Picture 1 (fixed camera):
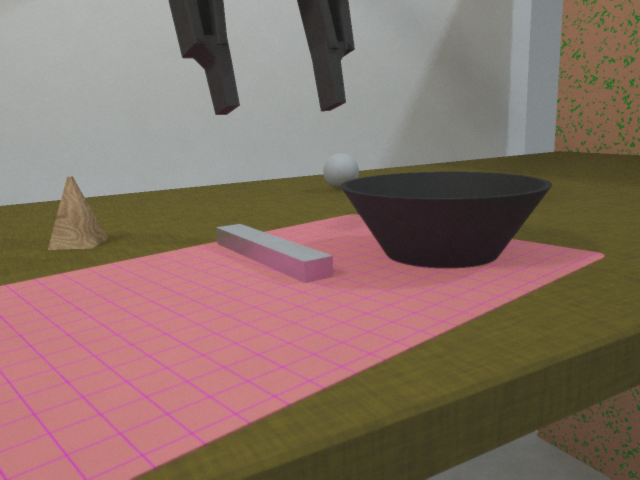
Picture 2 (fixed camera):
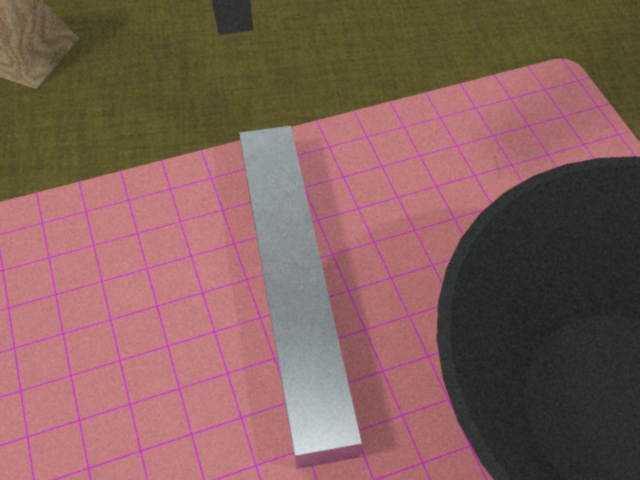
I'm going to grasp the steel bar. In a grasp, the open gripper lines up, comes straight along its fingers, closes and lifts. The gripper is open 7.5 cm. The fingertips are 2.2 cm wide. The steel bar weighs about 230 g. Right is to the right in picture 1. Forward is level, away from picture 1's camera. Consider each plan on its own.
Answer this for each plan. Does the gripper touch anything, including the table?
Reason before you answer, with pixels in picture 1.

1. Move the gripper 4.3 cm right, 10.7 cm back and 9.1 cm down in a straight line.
Path of the gripper's tip: (283, 108) to (358, 279)
Height above the table: 9.5 cm to 0.4 cm
After 11.6 cm, a finger hits the bowl at (379, 228).
Answer: Yes

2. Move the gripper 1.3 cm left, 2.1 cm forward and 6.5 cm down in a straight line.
Path of the gripper's tip: (283, 108) to (272, 198)
Height above the table: 9.5 cm to 3.0 cm
Nothing is in the way.
Answer: No

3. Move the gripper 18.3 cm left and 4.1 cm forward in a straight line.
Path of the gripper's tip: (283, 108) to (46, 117)
Height above the table: 9.5 cm to 9.5 cm
Nothing is in the way.
Answer: No
